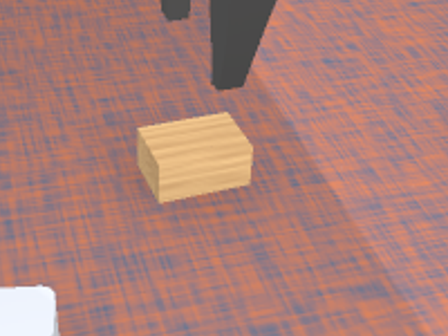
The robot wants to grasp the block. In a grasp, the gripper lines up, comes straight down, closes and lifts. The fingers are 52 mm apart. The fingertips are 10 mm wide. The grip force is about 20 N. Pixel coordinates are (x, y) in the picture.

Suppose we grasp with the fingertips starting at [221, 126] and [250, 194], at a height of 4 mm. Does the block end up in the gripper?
Yes.
